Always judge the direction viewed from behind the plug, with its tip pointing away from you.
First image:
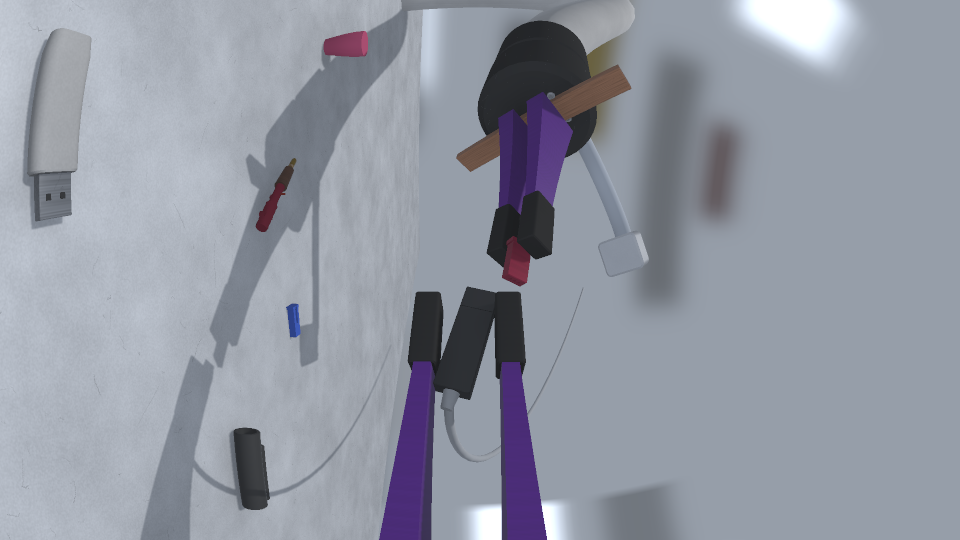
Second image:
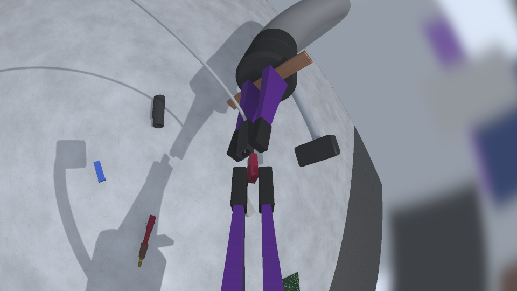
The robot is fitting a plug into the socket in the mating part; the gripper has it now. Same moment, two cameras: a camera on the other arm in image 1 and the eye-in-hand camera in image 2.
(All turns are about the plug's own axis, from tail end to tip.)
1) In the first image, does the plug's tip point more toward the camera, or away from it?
Toward
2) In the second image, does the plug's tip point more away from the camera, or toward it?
Away
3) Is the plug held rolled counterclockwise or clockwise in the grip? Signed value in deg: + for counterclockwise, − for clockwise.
-18
